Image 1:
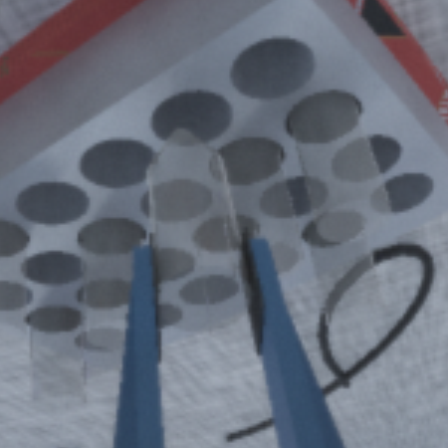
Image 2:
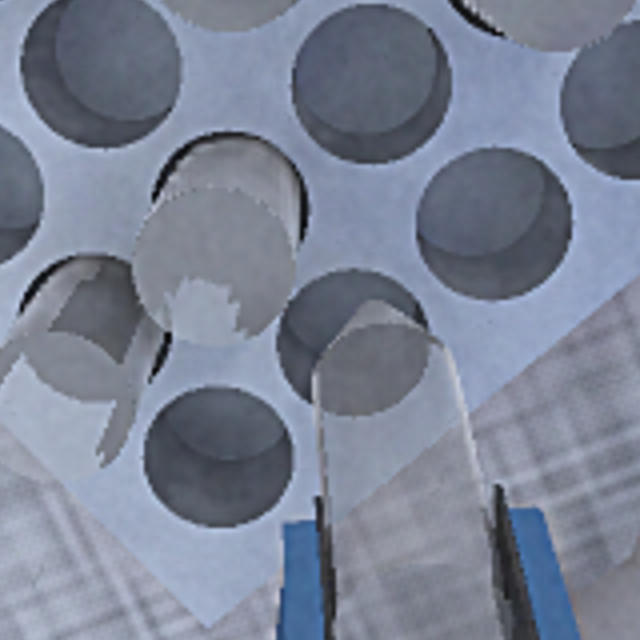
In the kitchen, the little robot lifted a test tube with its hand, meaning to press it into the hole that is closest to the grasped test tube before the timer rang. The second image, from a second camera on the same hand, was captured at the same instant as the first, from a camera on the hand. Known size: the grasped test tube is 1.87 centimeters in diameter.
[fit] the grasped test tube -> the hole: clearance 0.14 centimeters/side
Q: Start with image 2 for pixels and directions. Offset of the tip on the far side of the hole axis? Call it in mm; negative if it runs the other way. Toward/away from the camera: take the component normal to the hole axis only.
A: -4.4
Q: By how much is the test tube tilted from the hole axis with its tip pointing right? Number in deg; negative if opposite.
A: -1
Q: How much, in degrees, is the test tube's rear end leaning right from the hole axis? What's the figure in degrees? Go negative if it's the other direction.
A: 1
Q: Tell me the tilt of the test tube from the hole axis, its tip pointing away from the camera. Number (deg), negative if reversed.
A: -17
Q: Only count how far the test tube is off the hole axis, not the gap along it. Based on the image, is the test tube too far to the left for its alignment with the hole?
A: No
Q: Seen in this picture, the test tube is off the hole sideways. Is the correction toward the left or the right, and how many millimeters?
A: Toward the left, 3.3 mm
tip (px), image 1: (180, 136)
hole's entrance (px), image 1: (192, 119)
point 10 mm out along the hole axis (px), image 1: (197, 149)
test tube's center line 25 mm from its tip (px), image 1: (189, 193)
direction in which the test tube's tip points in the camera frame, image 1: [-0.05, -0.52, 0.85]
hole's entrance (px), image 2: (353, 343)
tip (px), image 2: (374, 313)
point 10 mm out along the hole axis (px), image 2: (355, 365)
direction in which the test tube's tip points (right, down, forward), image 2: [-0.05, -0.52, 0.85]
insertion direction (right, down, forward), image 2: [0.00, -0.24, 0.97]
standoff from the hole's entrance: 1.4 mm
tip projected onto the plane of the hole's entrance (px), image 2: (374, 310)
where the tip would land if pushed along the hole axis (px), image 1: (180, 131)
